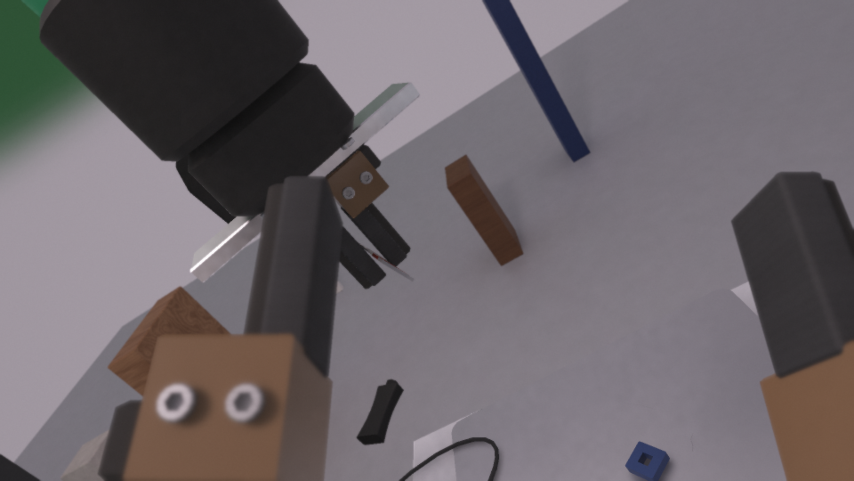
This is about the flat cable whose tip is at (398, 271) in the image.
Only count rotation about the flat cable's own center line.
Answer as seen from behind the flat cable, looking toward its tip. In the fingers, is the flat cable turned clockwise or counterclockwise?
clockwise

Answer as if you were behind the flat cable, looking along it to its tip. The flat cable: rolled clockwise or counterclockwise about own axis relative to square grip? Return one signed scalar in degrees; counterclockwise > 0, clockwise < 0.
-15

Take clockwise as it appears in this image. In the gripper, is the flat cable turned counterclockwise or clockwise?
counterclockwise
